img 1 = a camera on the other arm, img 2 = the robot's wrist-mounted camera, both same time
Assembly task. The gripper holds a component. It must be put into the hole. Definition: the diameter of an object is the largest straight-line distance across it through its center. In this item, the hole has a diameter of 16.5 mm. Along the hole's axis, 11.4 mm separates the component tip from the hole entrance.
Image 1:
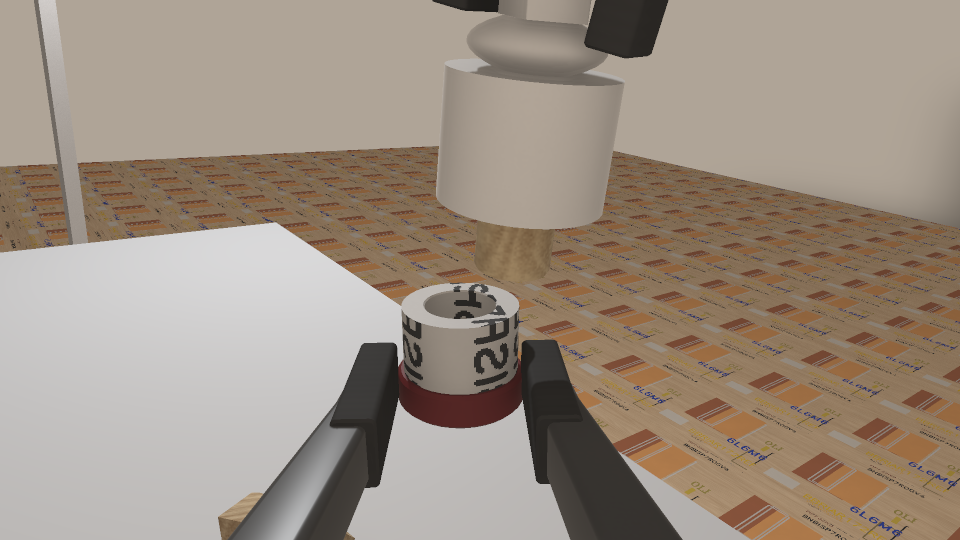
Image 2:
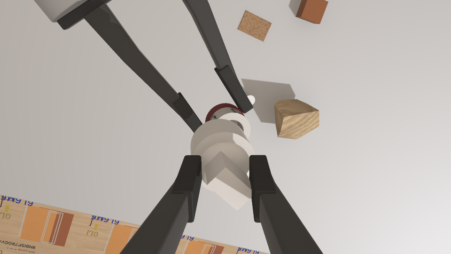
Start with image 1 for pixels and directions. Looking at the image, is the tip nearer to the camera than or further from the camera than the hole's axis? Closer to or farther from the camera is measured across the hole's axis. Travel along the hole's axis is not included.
nearer
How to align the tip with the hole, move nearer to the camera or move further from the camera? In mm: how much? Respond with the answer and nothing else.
further, 6.7 mm
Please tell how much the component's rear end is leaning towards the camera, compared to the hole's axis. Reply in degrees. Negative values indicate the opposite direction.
3
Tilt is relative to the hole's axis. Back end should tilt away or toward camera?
away
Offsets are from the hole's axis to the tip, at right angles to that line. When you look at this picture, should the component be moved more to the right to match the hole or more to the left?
left
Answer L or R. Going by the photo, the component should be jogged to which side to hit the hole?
L
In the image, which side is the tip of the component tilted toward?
Left
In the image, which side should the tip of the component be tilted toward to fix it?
Right
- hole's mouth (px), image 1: (460, 303)
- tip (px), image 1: (511, 266)
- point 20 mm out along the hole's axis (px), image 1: (459, 219)
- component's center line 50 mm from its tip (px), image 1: (540, 18)
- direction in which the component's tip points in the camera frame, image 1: [-0.09, 0.92, 0.39]
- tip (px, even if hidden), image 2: (216, 138)
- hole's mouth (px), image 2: (231, 131)
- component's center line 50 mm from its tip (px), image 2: (226, 170)
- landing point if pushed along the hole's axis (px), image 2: (213, 132)
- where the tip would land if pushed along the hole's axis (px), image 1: (510, 315)
